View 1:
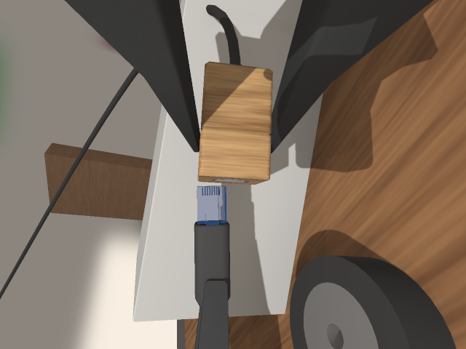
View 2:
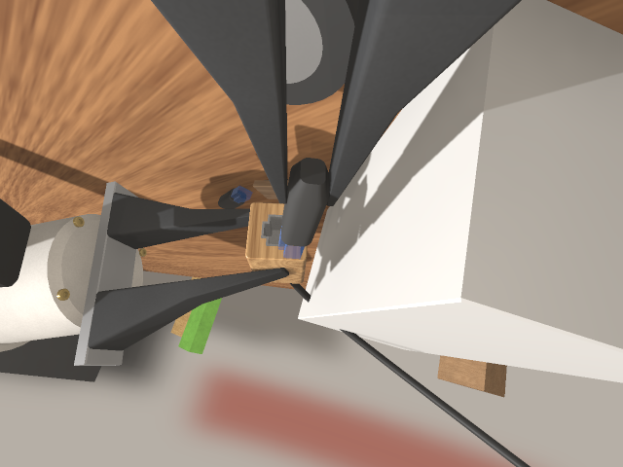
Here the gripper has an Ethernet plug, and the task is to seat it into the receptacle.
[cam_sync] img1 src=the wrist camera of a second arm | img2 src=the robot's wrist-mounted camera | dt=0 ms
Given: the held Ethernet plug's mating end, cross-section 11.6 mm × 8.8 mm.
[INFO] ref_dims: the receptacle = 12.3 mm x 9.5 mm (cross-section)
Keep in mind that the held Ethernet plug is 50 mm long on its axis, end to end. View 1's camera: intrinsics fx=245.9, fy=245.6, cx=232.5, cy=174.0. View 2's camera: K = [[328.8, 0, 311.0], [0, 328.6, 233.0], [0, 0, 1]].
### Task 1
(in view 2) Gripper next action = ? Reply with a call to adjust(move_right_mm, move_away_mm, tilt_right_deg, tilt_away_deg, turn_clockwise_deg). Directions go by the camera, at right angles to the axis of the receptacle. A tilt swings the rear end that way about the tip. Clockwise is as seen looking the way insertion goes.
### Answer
adjust(-5.6, 7.7, -6, -4, 0)
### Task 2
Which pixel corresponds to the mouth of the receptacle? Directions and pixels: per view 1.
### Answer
(230, 180)
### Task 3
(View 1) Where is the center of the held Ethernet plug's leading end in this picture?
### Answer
(211, 186)
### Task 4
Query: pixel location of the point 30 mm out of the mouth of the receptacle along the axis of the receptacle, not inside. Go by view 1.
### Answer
(226, 260)
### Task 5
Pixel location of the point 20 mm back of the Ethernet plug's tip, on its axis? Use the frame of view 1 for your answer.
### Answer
(211, 234)
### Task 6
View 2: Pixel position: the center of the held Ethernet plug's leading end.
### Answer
(292, 245)
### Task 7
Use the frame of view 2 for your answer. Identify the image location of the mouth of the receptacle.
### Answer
(277, 230)
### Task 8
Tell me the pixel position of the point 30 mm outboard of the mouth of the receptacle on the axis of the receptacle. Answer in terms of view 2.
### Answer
(274, 196)
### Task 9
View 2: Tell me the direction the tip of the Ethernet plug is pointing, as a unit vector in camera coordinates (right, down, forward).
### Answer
[-0.16, 0.43, 0.89]
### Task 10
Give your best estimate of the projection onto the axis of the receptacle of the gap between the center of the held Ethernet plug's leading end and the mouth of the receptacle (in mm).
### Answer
2.0
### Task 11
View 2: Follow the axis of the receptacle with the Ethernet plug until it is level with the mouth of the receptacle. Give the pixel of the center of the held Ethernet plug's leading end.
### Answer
(292, 247)
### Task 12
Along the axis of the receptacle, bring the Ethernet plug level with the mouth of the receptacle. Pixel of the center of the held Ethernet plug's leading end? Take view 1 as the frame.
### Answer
(211, 181)
